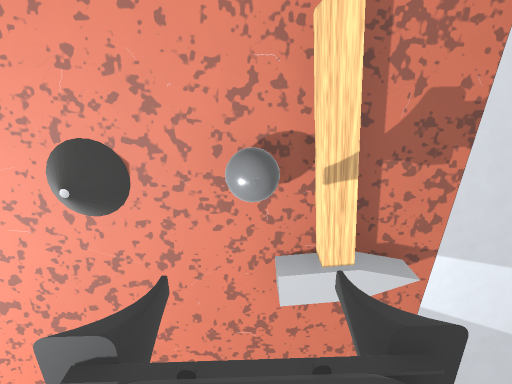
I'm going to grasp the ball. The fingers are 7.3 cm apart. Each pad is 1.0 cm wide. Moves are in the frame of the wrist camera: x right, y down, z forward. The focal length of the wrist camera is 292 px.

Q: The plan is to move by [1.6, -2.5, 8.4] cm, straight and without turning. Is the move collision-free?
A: No.

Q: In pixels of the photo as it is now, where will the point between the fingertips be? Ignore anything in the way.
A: [275, 211]
